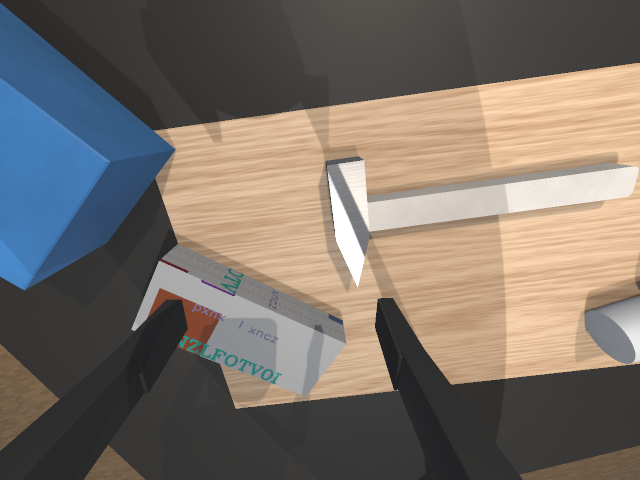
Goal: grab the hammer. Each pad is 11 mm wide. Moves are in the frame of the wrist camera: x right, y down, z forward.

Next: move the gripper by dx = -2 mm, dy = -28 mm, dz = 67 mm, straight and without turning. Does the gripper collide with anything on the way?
No.
